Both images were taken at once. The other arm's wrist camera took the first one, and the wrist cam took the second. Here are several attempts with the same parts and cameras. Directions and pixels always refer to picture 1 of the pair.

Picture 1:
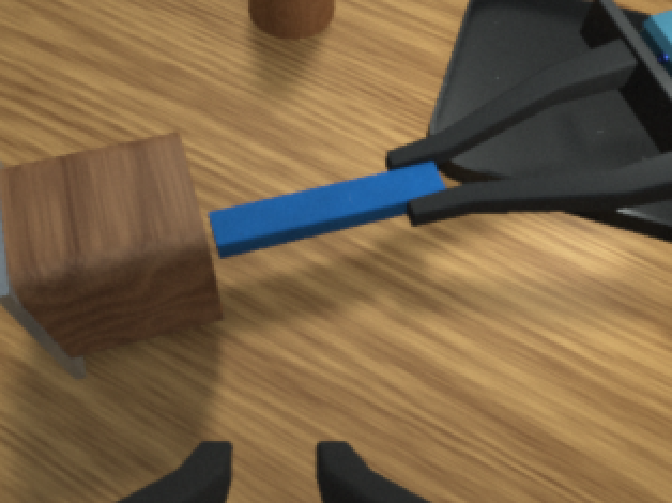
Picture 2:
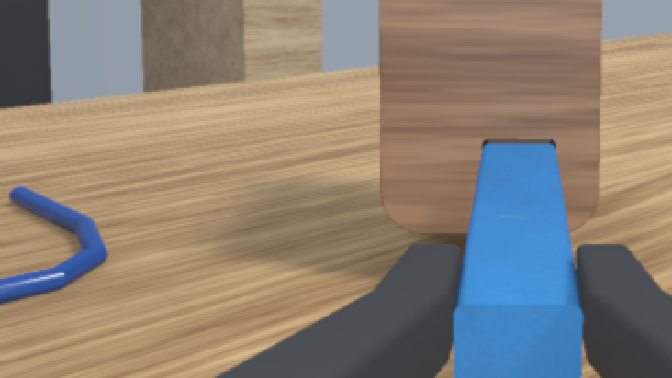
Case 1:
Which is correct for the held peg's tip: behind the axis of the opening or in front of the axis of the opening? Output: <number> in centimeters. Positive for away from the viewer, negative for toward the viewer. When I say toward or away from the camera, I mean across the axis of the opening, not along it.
0.0
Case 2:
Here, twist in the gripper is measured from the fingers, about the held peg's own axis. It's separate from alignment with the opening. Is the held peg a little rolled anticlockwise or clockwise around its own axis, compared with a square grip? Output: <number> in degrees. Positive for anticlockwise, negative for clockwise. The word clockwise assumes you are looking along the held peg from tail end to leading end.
0
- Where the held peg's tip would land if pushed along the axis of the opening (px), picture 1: (203, 238)
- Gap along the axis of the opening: 0.4 cm

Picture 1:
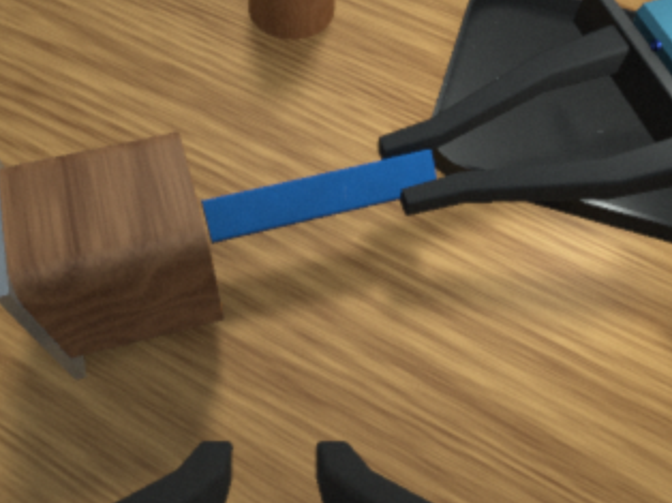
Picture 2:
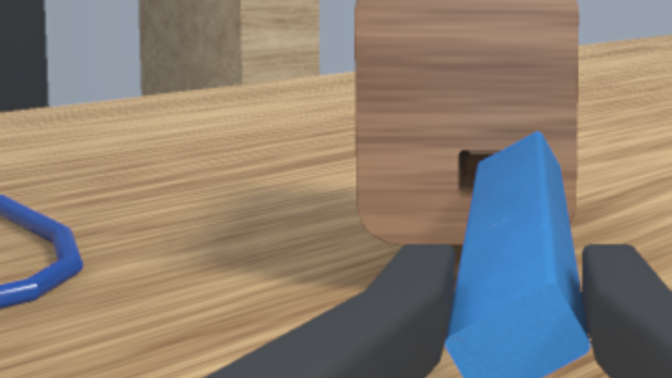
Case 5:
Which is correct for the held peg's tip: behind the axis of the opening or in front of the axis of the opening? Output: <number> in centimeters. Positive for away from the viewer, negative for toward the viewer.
0.1
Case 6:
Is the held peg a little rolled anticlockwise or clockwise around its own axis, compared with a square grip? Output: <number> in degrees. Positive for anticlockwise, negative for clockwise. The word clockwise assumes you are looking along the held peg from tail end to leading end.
29
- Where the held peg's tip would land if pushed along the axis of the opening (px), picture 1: (200, 224)
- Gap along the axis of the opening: 0.3 cm

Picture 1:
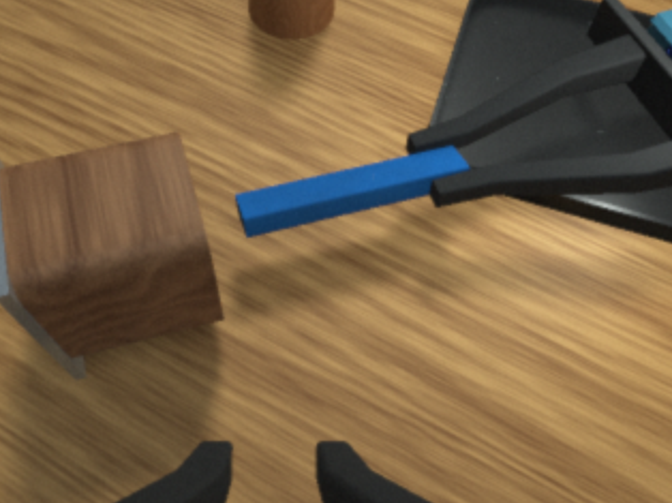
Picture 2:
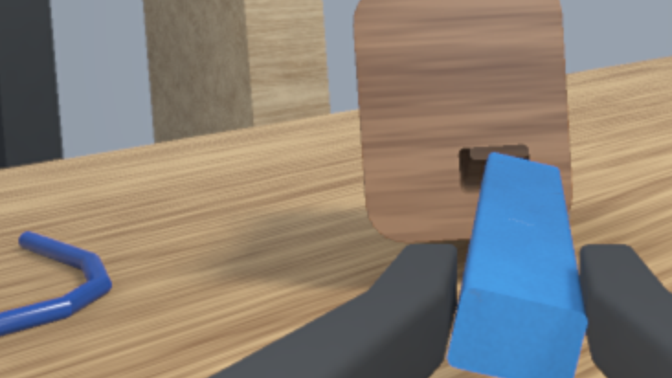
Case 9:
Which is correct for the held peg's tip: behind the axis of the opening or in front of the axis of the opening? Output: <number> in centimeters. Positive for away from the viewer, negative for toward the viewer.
0.4
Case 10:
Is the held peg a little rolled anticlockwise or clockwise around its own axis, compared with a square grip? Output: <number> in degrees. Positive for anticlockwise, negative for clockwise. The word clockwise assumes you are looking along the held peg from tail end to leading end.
-13
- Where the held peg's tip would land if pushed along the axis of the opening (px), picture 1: (200, 225)
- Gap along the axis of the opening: 1.7 cm

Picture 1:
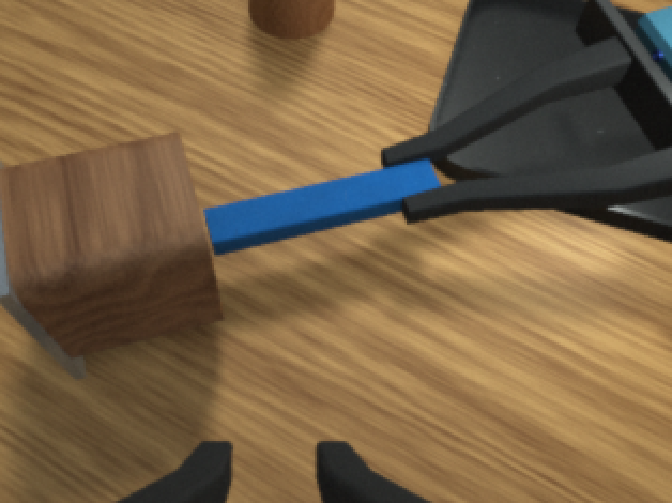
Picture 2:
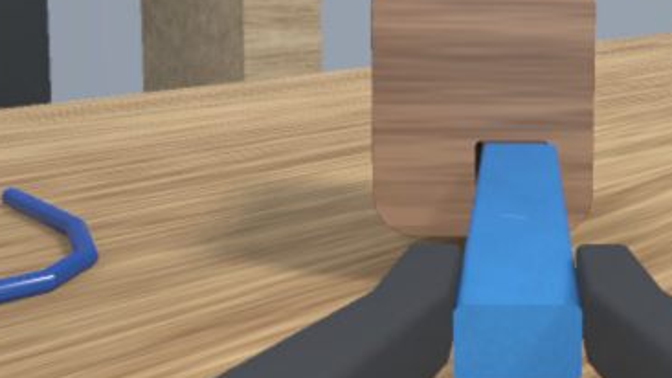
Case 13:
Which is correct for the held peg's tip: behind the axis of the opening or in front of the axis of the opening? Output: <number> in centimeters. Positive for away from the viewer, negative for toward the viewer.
0.1
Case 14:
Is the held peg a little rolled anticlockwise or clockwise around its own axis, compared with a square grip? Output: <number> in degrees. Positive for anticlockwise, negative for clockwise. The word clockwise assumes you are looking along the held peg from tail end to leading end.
0
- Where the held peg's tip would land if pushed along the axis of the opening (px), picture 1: (202, 234)
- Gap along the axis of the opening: 0.3 cm

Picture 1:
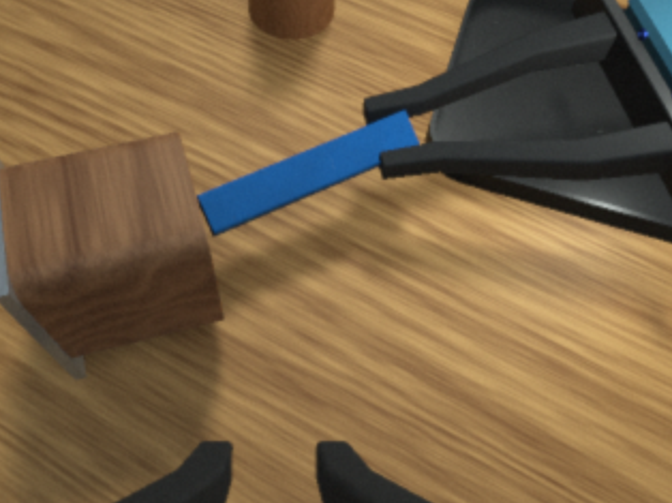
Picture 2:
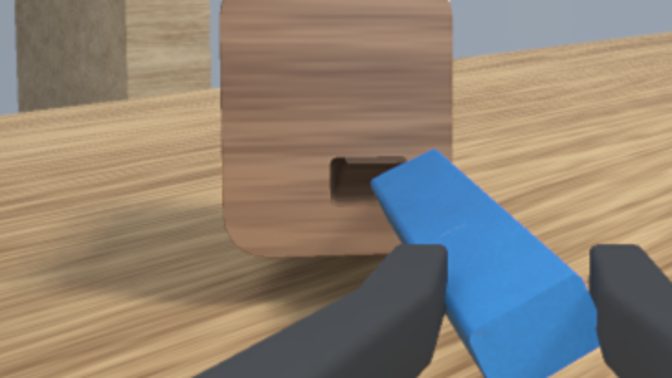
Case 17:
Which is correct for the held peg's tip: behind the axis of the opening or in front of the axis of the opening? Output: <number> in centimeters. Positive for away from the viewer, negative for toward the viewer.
0.6
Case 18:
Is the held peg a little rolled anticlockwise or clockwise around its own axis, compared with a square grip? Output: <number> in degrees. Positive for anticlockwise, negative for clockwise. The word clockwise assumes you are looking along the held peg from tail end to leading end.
25
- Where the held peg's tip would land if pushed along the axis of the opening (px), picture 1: (198, 218)
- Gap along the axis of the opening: 0.3 cm

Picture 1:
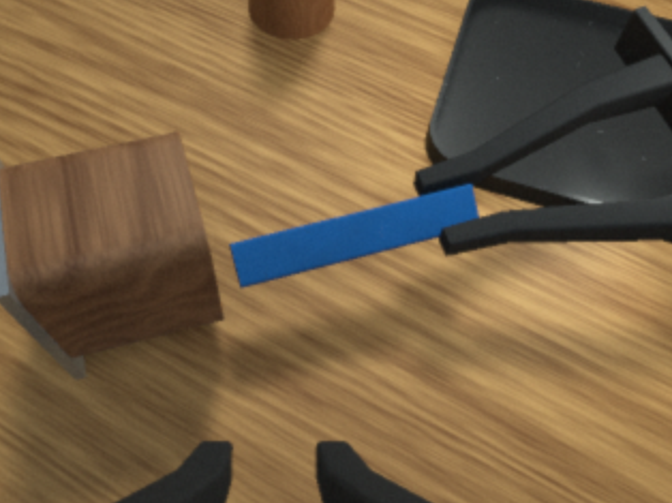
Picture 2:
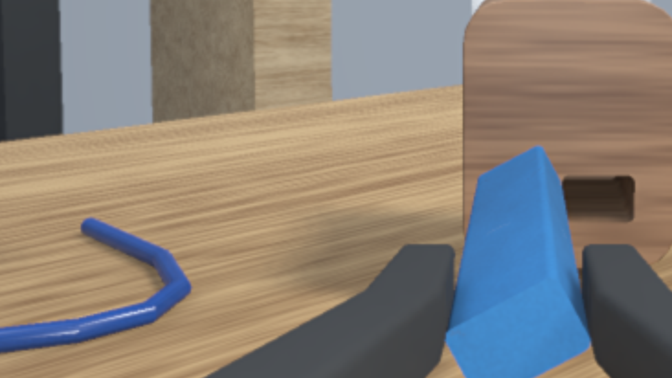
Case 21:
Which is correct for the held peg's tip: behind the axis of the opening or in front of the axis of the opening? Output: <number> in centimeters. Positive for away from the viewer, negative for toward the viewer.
-1.5
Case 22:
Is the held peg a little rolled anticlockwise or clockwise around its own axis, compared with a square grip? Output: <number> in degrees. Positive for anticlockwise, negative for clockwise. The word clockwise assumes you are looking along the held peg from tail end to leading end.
28
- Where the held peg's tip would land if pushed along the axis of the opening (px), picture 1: (213, 271)
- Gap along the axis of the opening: 0.9 cm
